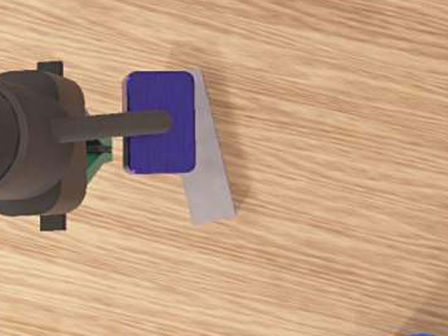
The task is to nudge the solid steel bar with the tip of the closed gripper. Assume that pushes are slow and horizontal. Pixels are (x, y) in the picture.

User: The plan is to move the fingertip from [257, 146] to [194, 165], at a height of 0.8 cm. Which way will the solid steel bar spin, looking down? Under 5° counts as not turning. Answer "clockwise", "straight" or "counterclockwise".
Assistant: clockwise
